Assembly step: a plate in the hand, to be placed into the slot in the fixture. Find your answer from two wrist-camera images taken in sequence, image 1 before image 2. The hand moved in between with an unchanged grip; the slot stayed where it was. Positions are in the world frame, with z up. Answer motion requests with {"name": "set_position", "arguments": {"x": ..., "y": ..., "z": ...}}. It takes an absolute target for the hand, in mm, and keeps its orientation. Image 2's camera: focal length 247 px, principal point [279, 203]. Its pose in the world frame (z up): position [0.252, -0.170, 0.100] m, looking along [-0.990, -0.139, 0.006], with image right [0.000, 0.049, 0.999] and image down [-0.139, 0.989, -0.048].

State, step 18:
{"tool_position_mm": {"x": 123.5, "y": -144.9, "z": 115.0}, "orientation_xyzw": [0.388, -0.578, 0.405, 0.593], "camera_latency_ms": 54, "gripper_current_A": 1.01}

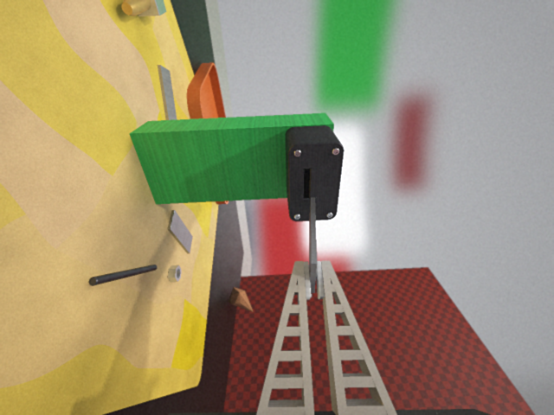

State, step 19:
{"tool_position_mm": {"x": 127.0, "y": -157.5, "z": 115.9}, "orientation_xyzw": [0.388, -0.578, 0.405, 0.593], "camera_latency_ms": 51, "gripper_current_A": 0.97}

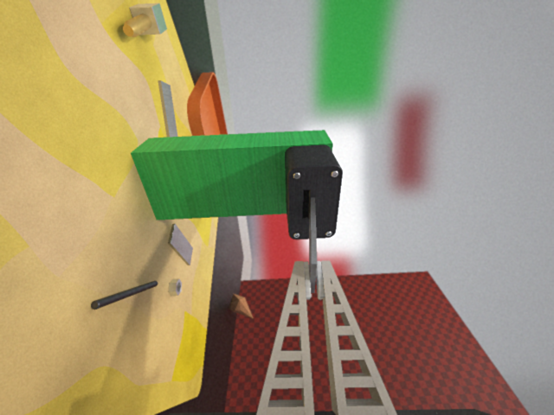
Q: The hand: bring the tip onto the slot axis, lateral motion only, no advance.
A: {"name": "set_position", "arguments": {"x": 129.5, "y": -160.3, "z": 112.2}}
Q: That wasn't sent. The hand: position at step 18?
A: {"x": 123.5, "y": -144.9, "z": 115.0}
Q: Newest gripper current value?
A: 0.97 A
